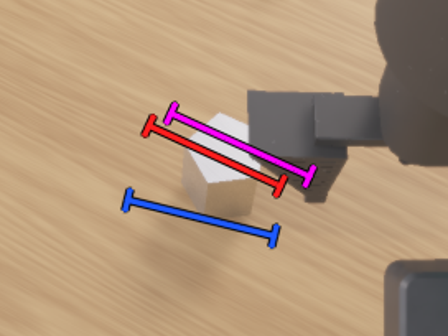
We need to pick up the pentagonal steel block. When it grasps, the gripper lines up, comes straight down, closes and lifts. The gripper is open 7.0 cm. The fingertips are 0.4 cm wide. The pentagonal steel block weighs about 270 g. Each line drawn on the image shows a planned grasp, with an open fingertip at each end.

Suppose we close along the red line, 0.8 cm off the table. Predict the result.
It's held firmly, and lifts cleanly.
